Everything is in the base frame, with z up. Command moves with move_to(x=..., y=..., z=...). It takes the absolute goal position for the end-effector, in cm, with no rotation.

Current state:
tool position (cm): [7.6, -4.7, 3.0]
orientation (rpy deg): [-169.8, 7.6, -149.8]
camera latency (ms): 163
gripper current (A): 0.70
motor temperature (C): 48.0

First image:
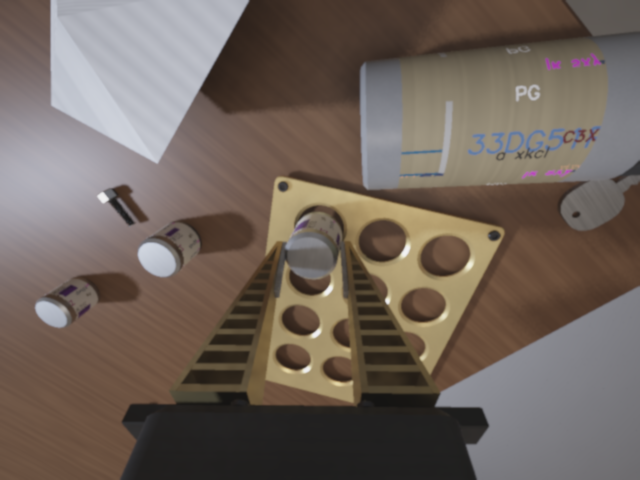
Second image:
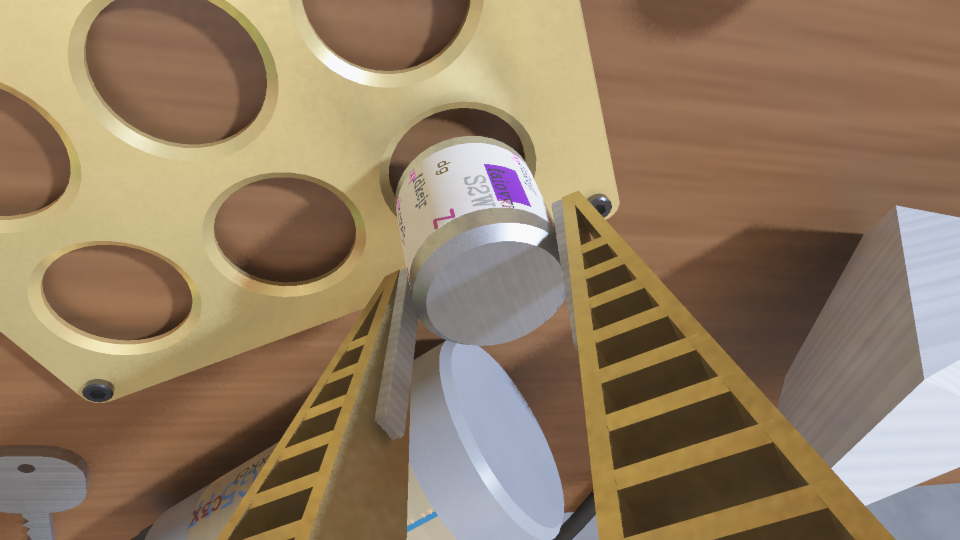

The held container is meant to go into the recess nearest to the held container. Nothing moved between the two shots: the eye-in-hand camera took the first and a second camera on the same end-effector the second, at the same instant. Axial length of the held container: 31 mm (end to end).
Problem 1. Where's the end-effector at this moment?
[7.6, -4.7, 3.0]
